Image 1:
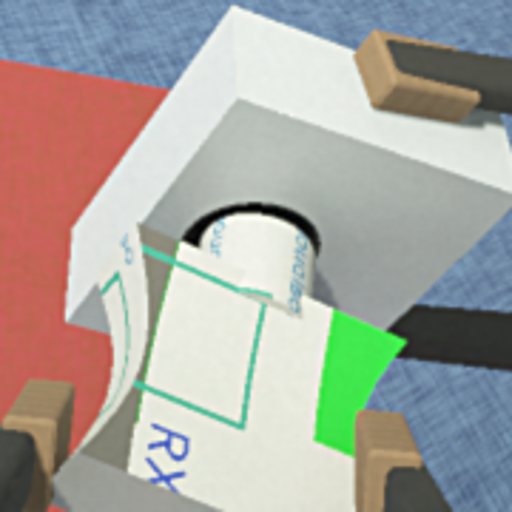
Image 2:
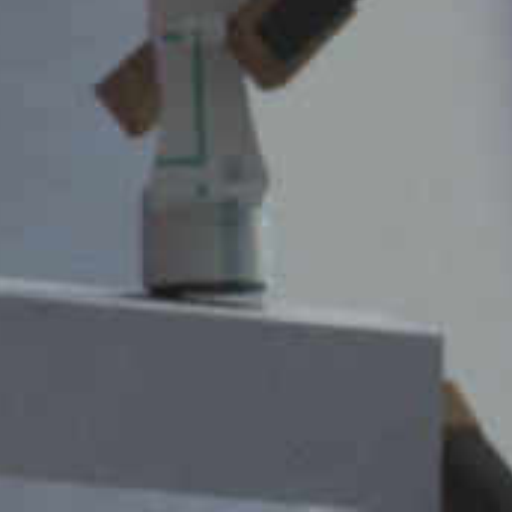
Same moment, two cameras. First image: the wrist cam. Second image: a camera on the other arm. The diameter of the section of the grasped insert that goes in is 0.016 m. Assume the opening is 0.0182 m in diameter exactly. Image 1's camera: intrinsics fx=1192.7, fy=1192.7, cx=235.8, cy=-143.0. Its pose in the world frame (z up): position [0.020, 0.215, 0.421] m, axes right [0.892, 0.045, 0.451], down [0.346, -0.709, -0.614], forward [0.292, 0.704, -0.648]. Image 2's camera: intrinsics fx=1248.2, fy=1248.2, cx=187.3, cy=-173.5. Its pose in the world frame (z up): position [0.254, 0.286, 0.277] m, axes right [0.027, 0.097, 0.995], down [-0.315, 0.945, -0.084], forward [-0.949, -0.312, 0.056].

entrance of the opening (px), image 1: (250,247)
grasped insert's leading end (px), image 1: (258,248)
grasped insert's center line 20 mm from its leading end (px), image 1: (237,386)
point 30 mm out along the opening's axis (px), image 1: (262,461)
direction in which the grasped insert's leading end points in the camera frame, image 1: [0.15, -0.60, 0.79]
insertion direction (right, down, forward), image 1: [-0.04, -0.59, 0.81]
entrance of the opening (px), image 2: (188,300)
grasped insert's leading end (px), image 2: (206,289)
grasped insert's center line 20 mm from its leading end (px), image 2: (201,127)
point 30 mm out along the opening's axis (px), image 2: (208,56)
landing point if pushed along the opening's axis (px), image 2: (205,302)
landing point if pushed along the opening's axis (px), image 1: (258,239)

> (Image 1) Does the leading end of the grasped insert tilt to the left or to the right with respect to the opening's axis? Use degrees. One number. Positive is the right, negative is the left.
10.7

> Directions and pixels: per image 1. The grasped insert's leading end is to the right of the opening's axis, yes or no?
yes

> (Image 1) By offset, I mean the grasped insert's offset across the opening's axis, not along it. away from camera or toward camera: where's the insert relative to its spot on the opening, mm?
toward camera, 1.7 mm

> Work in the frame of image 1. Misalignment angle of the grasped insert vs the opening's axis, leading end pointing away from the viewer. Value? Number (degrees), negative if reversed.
-0.9
